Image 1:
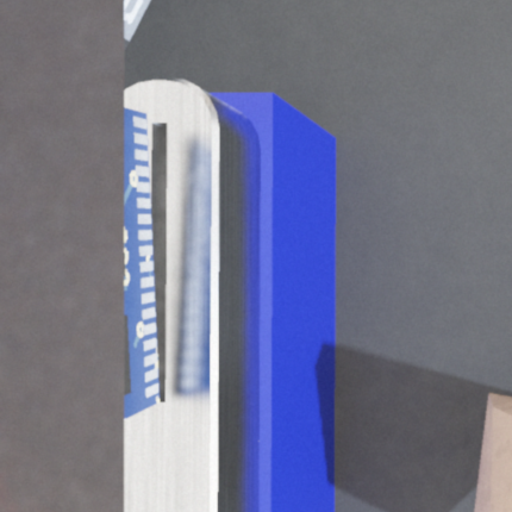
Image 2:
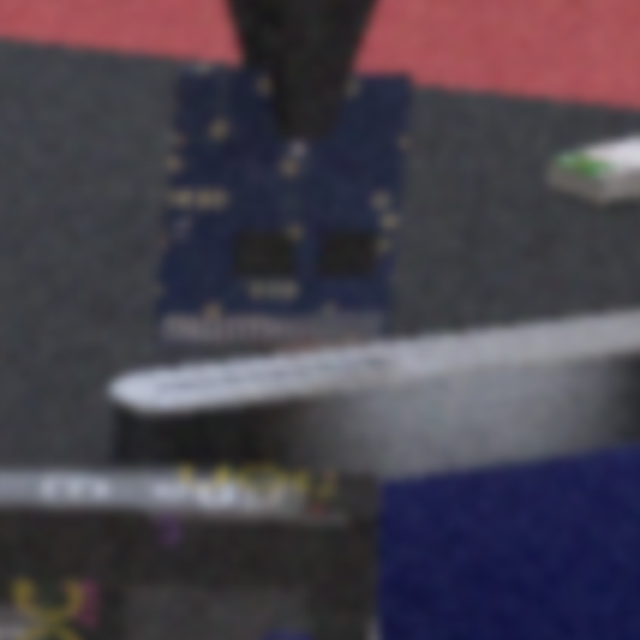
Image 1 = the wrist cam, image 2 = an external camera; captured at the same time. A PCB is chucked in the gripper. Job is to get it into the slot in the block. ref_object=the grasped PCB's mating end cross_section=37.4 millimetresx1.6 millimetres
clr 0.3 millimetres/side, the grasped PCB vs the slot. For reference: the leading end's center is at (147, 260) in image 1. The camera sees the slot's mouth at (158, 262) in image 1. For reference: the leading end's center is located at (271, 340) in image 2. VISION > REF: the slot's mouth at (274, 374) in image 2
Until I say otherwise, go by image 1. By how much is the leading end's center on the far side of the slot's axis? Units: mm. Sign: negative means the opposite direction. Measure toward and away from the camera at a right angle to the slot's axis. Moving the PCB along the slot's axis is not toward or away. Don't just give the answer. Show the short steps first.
Image 1: leading end at (147, 260), slot at (158, 262)
Image 2: leading end at (271, 340), slot at (274, 374)
Let g be the gap along the axis, d the offset away from image 1's camera, and s the offset downward in image 1
s ≈ -0.1 mm
In image 1 it looks 1.3 mm out along the axis: 0.44 g + 0.9 d = 1.3
In image 2 it looks 5.0 mm out along the axis: 0.95 g - 0.31 d + 0.1 s = 5.0
Solving: g = 5.0 mm, d = -1.0 mm
=> -1.0
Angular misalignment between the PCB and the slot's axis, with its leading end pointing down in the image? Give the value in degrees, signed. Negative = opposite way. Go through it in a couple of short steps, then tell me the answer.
Leading end at (147, 260)
10 mm back along its center line: (109, 264)
If it were straight, that would be at (104, 255)
The difference has a component of 8.5 px down in the image
At about 8.49 px/mm, that's 8.5 / 8.49 = 1.0 mm
Its back end leans asin(1.0 / 10) = 6° that way, so its leading end points up in the image
=> -6
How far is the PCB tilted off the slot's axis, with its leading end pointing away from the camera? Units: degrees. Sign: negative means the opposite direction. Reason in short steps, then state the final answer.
If it were straight, the PCB would be seen about 27° from end-on
It's seen about 24° from end-on
Its back end leans 27 - 24 = 3° towards the camera, so its leading end points away from the camera
=> 3
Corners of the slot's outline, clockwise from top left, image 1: (151, 122), (167, 122), (165, 402), (149, 402)
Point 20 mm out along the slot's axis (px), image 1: (70, 252)
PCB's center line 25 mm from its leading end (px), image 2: (287, 176)
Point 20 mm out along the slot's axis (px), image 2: (276, 246)
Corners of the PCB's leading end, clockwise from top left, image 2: (153, 340), (382, 337), (387, 340), (157, 343)
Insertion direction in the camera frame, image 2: [-0.05, 0.94, 0.34]
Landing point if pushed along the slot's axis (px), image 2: (271, 372)
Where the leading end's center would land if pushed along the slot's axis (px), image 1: (166, 262)
